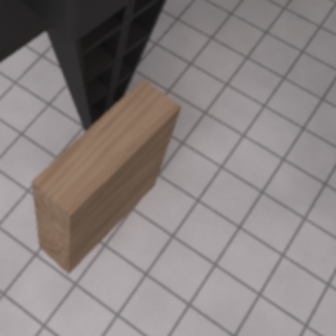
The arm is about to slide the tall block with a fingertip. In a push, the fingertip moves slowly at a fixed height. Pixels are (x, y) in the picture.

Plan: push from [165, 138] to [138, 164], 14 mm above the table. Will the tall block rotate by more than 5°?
No.
